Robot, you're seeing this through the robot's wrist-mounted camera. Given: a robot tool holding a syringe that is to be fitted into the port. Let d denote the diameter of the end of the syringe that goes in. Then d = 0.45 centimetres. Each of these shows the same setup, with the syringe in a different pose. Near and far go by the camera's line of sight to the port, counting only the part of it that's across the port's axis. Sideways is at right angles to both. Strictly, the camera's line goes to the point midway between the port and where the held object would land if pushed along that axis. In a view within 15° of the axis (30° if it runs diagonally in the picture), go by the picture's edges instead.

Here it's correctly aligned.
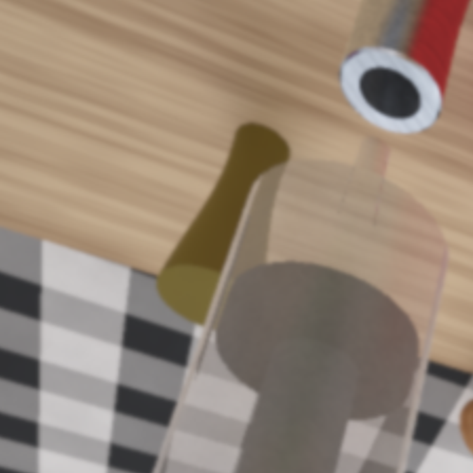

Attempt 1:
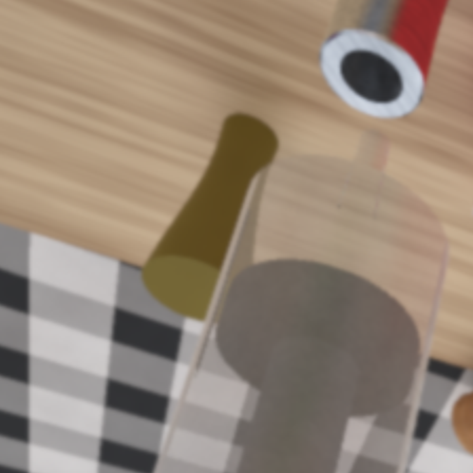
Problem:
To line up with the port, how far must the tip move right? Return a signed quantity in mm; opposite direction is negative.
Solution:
-3
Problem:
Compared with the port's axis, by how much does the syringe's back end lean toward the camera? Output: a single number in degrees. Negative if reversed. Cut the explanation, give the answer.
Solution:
-1
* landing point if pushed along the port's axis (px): (391, 84)
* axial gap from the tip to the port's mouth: 11 mm

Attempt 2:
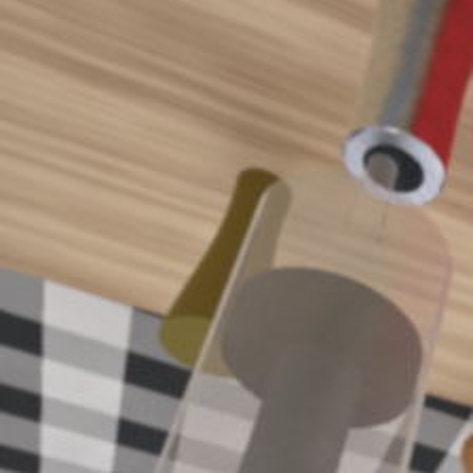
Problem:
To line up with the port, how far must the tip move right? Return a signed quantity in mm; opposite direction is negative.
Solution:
1
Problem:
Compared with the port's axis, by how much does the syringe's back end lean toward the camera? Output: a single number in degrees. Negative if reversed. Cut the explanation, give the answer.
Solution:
2
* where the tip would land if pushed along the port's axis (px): (385, 155)
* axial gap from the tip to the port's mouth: 2 mm

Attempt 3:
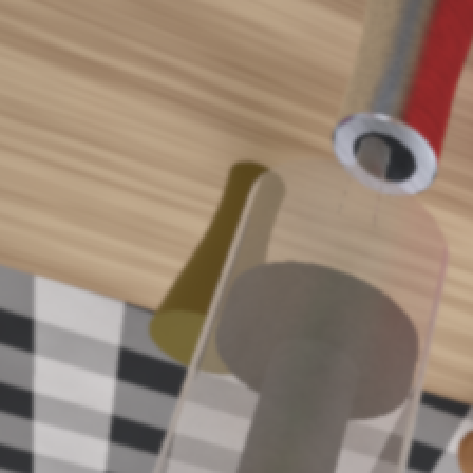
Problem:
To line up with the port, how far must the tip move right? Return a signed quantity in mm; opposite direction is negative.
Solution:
1
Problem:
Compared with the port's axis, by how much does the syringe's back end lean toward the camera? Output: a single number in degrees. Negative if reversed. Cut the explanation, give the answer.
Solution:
0
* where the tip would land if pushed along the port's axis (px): (375, 146)
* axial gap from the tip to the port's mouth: 0 mm

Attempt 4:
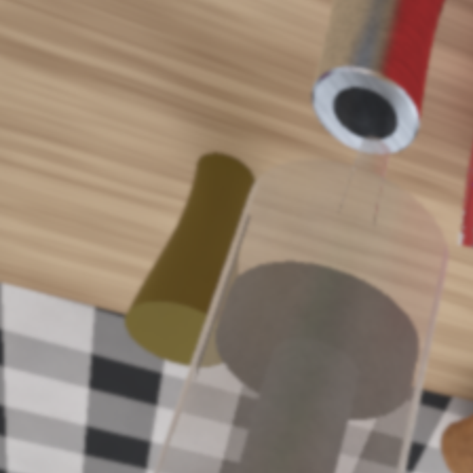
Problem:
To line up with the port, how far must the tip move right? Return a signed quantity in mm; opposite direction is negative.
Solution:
-2
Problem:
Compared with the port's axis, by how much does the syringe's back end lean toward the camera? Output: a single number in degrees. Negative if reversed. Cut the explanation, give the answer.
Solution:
-2
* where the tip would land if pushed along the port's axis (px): (380, 124)
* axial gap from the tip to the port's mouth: 5 mm

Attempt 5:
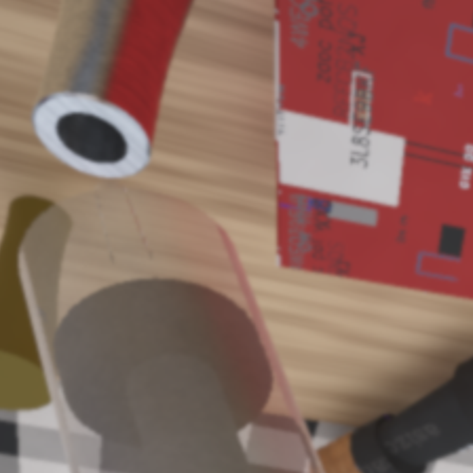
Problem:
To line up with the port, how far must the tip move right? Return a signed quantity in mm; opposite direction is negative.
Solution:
-3
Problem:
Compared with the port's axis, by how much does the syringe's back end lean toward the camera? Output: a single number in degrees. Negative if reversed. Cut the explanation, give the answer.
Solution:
13
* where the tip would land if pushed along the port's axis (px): (122, 137)
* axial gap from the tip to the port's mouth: 11 mm

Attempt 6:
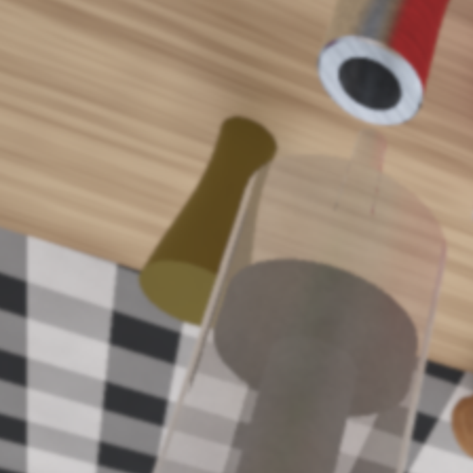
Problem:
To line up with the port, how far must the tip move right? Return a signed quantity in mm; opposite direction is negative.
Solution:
-2
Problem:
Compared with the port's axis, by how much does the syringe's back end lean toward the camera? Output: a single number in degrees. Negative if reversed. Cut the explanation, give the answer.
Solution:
-1
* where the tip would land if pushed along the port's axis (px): (385, 94)
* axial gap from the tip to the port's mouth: 9 mm

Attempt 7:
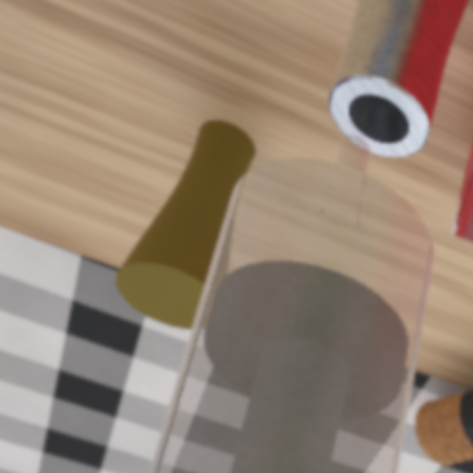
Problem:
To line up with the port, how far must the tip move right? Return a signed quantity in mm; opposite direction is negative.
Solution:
2
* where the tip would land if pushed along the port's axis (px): (371, 92)
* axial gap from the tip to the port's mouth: 11 mm
